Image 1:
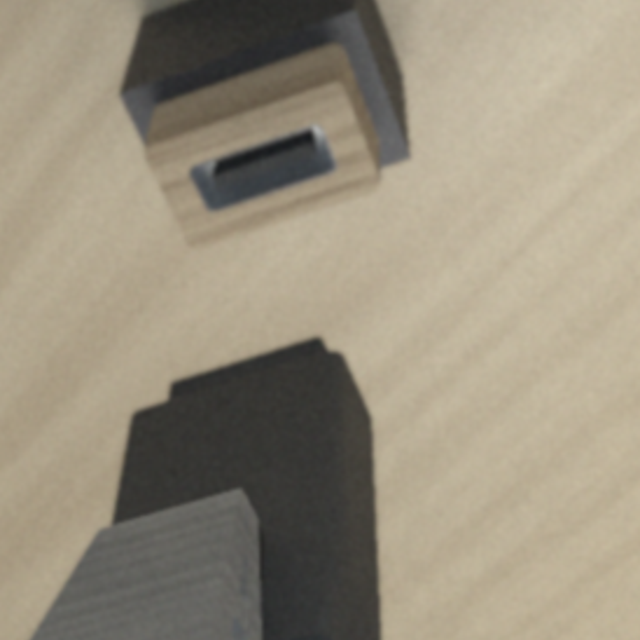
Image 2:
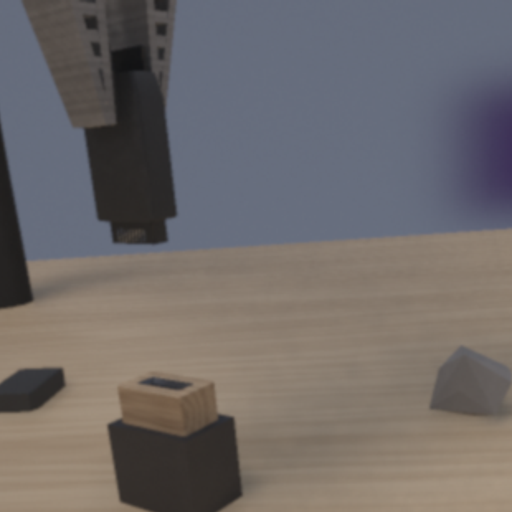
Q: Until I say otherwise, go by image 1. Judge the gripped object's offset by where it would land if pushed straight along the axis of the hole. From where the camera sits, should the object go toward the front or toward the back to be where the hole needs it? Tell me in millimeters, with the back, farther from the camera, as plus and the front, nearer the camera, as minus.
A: -1.9 mm
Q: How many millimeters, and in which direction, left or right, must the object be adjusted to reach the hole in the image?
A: 1.1 mm, left
